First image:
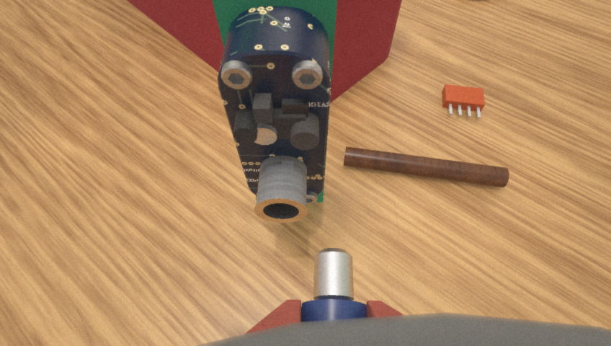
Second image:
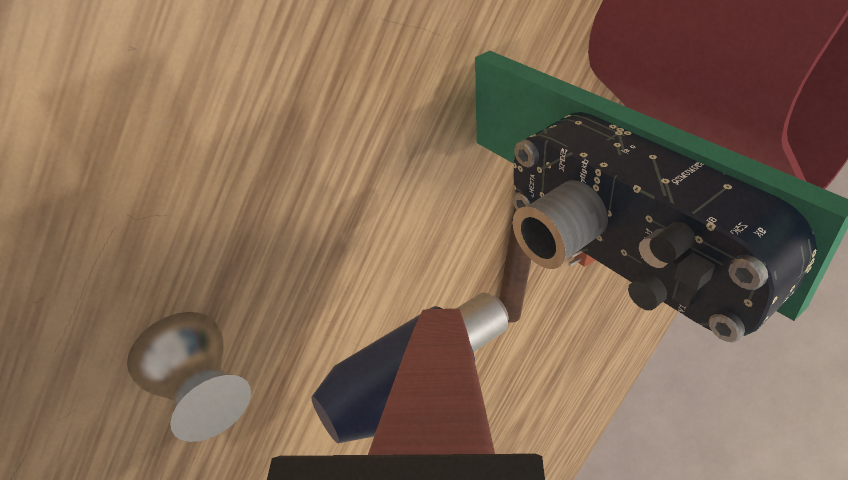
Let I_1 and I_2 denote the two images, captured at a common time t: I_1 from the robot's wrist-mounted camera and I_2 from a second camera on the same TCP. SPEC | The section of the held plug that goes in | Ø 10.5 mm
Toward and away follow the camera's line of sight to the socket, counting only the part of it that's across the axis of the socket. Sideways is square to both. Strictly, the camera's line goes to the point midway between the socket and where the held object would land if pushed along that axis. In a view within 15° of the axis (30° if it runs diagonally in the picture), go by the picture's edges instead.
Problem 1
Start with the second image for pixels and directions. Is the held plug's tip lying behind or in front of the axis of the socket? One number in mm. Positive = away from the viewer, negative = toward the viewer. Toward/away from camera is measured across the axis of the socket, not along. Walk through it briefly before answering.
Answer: The second image: leading end at (497, 309), socket at (538, 238)
The first image: leading end at (333, 251), socket at (281, 211)
Let g be the gap along the axis, d the offset away from the second image's camera, and s the offset downward in the second image
s ≈ 8.0 mm
In the second image it looks 17.1 mm out along the axis: 0.82 g + 0.57 d - 0.02 s = 17.1
In the first image it looks 15.1 mm across the axis (right is positive): 0.88 d + 0.48 s = 15.1
Solving: g = 12.2 mm, d = 12.8 mm
Final answer: 12.8
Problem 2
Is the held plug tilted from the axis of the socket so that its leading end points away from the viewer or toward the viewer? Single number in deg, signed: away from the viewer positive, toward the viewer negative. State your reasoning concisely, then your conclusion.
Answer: Leading end at (497, 309)
30 mm back along its center line: (392, 376)
If it were straight, that would be at (395, 381)
The difference has a component of 0.2 px away from the viewer
At about 1.33 px/mm, that's 0.2 / 1.33 = 0.2 mm
Its back end leans asin(0.2 / 30) = 0° that way
Final answer: 0
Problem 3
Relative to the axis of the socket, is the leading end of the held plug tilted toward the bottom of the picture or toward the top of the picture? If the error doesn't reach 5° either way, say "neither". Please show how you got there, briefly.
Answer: Leading end at (497, 309)
30 mm back along its center line: (392, 376)
If it were straight, that would be at (395, 381)
The difference has a component of 6.1 px toward the top of the picture
At about 4.76 px/mm, that's 6.1 / 4.76 = 1.3 mm
Its back end leans asin(1.3 / 30) = 2° that way, so its leading end points toward the bottom of the picture
Final answer: neither
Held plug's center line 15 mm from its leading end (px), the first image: (333, 309)
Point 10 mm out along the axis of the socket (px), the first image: (279, 243)
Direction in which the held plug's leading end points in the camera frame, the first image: [0.03, -0.86, 0.51]
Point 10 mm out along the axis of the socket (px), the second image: (506, 259)
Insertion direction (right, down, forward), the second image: [0.78, -0.46, 0.43]
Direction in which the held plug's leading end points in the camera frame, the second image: [0.80, -0.42, 0.42]
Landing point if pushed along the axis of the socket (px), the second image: (533, 283)
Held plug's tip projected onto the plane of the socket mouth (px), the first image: (331, 212)
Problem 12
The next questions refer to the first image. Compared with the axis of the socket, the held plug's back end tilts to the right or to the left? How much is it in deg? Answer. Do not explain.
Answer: Left, 1°
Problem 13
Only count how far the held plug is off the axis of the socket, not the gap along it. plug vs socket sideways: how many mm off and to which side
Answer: 15.1 mm, right
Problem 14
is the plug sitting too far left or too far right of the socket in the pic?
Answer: too far right
